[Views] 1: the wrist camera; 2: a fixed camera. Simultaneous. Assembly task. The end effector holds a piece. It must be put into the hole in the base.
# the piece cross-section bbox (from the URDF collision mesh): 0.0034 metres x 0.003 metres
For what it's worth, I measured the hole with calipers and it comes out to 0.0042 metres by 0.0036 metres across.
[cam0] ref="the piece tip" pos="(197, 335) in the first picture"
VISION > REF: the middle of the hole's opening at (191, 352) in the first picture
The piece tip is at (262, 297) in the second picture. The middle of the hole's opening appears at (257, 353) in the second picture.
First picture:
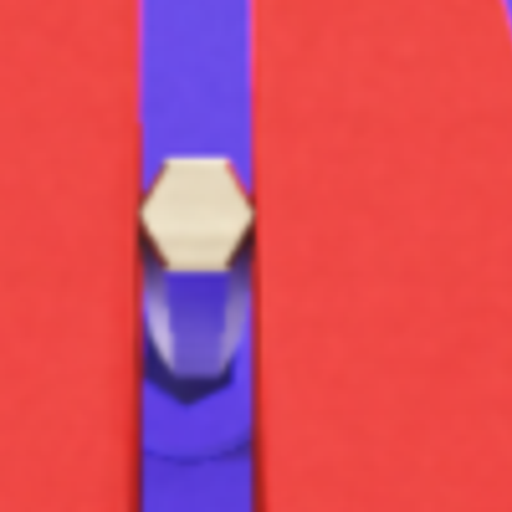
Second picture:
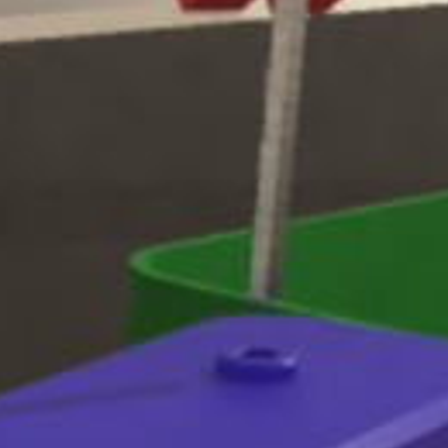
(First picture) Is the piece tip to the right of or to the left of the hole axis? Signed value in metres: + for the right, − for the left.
0.000

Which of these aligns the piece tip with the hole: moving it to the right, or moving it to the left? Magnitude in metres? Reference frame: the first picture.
0.000 m

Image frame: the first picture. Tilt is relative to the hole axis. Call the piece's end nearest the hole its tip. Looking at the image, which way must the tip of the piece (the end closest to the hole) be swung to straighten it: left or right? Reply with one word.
left

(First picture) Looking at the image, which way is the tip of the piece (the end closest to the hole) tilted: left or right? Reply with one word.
right

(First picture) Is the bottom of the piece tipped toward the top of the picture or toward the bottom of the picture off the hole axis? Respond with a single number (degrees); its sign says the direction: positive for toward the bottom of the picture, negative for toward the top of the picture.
-1
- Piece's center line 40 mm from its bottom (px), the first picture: (196, 236)
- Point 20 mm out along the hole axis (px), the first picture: (215, 301)
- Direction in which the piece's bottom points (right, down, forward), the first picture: [0.00, 0.32, 0.95]
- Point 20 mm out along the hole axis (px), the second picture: (272, 145)
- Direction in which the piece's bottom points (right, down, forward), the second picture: [-0.09, 1.00, -0.03]
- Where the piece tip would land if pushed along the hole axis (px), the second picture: (258, 353)
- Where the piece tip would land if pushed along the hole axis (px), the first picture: (191, 347)

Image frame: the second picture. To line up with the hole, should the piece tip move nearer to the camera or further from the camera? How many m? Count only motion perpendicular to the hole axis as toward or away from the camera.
0.000 m
